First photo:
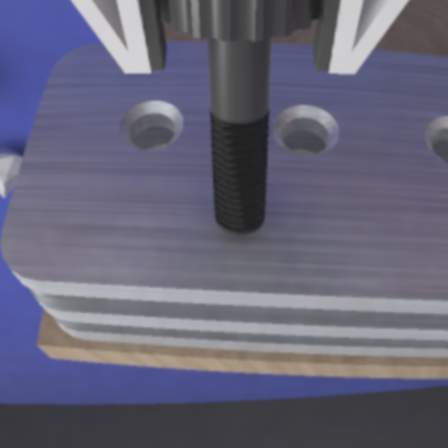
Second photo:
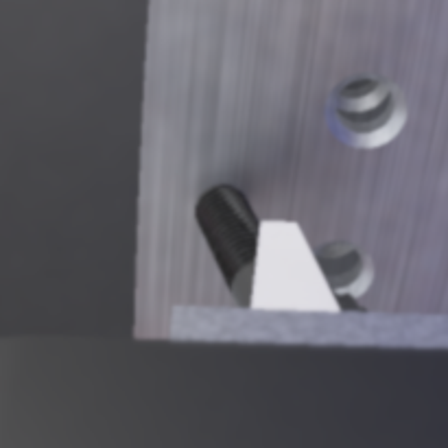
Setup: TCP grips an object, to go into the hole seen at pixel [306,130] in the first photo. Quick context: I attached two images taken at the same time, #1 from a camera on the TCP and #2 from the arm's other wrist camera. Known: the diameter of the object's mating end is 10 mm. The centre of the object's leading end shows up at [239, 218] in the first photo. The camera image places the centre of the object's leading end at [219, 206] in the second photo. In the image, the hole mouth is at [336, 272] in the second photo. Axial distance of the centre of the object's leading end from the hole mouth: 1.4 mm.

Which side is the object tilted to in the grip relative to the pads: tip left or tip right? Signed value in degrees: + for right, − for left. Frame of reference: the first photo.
0
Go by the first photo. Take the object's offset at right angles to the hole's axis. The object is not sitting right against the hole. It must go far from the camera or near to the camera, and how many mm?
Far from the camera, by 24 mm.
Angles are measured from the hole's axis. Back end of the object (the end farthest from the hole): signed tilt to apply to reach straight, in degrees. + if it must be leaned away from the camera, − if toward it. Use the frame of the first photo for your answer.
-16°
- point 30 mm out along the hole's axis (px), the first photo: [318, 26]
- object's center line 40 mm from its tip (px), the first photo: [239, 27]
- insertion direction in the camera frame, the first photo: [0.04, 0.43, 0.90]
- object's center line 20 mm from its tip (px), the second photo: [250, 266]
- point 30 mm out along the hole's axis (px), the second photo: [351, 371]
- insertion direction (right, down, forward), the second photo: [-0.02, -0.61, 0.79]
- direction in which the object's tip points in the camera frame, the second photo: [-0.29, -0.60, 0.74]
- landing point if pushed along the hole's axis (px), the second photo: [219, 202]
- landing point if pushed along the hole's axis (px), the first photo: [239, 221]
